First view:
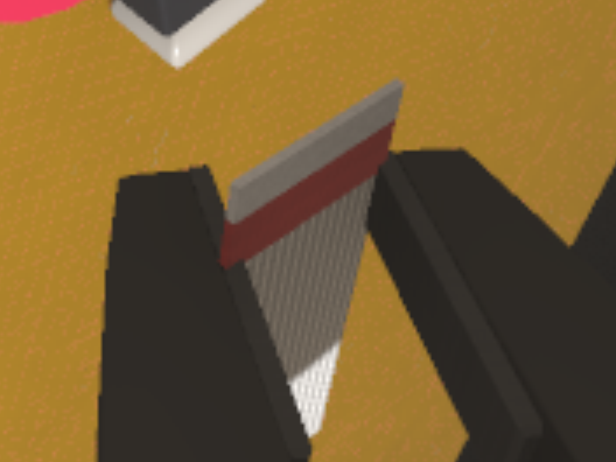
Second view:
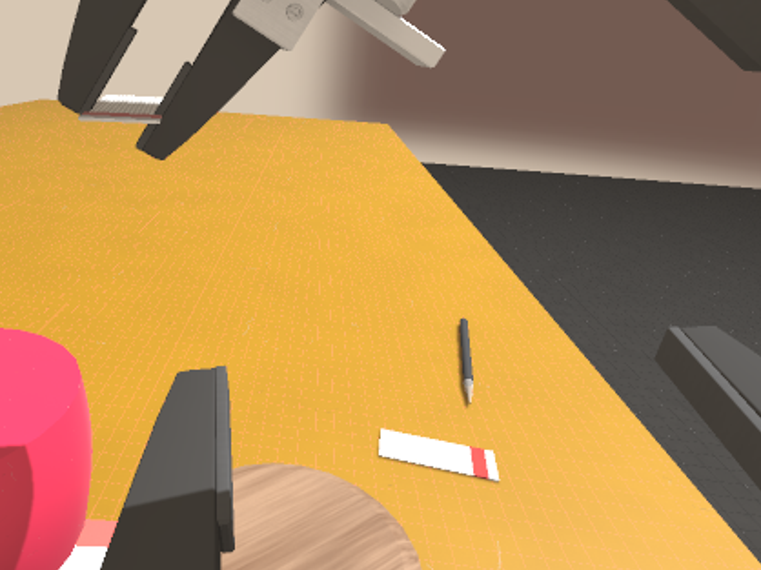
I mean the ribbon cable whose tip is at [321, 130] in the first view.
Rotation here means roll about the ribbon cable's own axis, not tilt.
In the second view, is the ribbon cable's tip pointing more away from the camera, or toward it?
toward
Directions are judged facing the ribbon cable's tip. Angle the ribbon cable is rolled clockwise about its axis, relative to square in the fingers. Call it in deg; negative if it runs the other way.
-29.0
